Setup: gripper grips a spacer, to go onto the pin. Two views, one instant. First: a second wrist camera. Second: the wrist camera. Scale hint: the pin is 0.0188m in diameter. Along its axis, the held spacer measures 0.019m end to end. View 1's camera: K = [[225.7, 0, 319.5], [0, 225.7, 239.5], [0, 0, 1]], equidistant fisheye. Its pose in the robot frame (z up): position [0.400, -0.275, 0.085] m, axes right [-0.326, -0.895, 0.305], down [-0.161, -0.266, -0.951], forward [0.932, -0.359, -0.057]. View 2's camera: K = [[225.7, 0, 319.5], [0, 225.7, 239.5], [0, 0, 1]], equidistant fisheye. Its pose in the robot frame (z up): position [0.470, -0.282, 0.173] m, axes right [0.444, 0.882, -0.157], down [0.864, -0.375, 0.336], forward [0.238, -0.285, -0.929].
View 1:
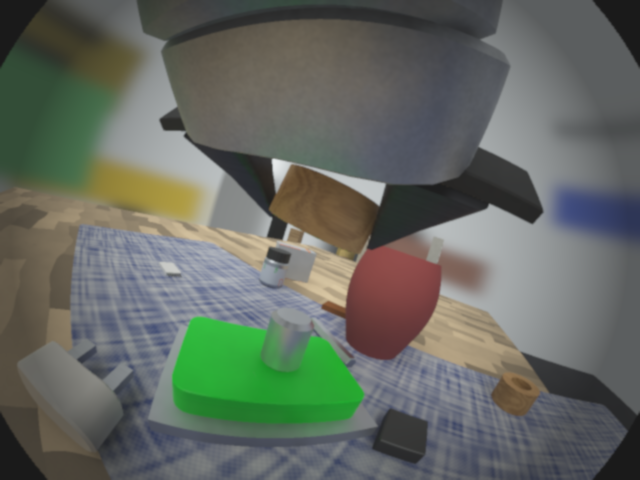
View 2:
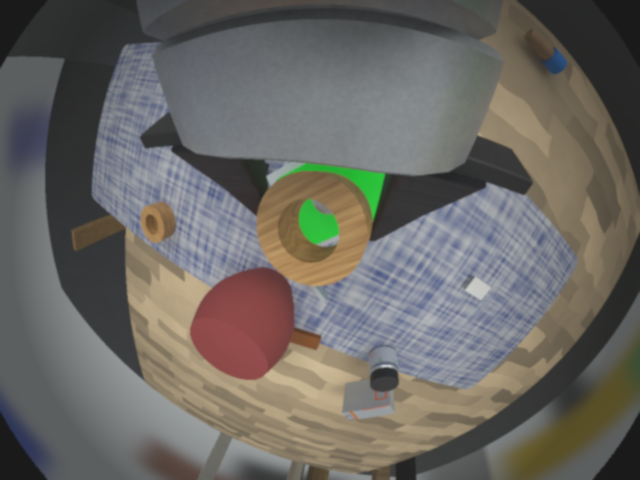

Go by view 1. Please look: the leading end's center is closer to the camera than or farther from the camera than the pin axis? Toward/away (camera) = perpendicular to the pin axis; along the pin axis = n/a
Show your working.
Leading end at (315, 230), pin at (294, 315)
Gap along the axis ≈ 36.2 mm
Pushed straight on, it lands at (289, 311)
Its miss has a component of 3.1 px farther from the camera
Scale that way ≈ 0.91 px/mm
Offset = 3.1 / 0.91 = 3.4 mm
Final answer: Farther
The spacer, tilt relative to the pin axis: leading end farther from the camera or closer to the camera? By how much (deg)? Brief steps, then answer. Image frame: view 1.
If it were straight, the spacer would be seen about 89° from end-on
It's seen about 84° from end-on
Its tail end leans 89 - 84 = 5° closer to the camera, so its leading end points farther from the camera
Final answer: 5° farther
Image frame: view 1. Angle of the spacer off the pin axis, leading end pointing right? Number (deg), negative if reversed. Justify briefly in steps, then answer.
Leading end at (315, 230)
10 mm back along its center line: (326, 208)
If it were straight, that would be at (322, 207)
The difference has a component of 3.7 px right
At about 2.48 px/mm, that's 3.7 / 2.48 = 1.5 mm
Its tail end leans asin(1.5 / 10) = 9° that way, so its leading end points left
Final answer: -9
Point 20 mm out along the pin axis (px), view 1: (308, 271)
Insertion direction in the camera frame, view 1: [-0.31, 0.95, 0.06]
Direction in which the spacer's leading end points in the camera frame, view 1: [-0.44, 0.89, 0.13]
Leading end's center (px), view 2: (323, 220)
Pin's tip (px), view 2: (327, 199)
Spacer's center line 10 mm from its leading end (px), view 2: (315, 225)
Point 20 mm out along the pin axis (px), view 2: (322, 206)
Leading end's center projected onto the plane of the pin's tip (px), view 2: (332, 204)
